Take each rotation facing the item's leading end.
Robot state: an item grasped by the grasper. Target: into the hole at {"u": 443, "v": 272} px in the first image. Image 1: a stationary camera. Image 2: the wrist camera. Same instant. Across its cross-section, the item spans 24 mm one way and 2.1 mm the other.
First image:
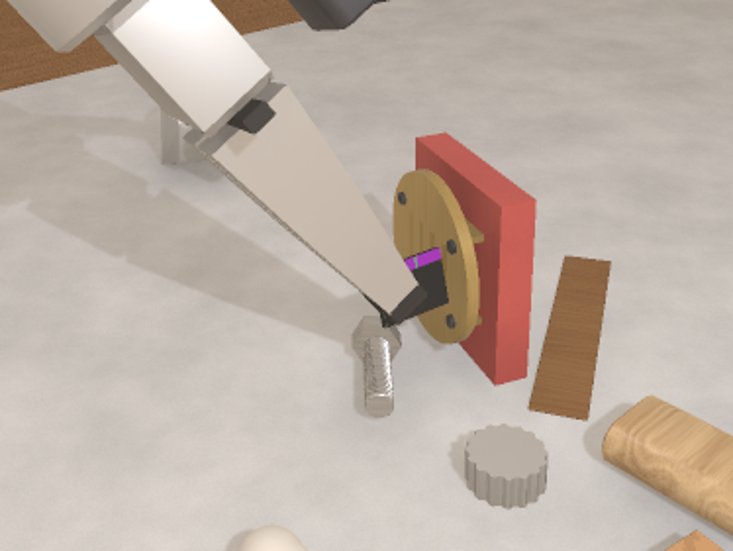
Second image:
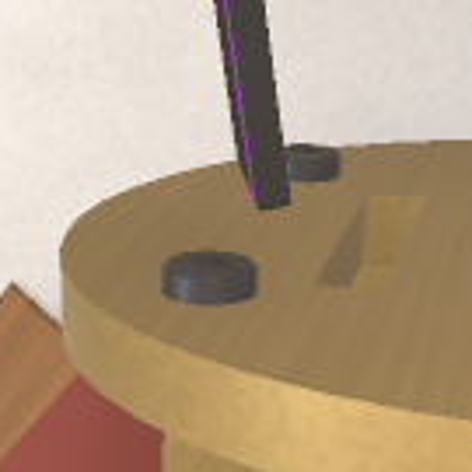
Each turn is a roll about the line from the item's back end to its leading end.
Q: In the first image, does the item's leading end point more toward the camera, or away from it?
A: Away

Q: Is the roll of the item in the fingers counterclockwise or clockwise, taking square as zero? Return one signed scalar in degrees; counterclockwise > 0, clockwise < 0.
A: 0
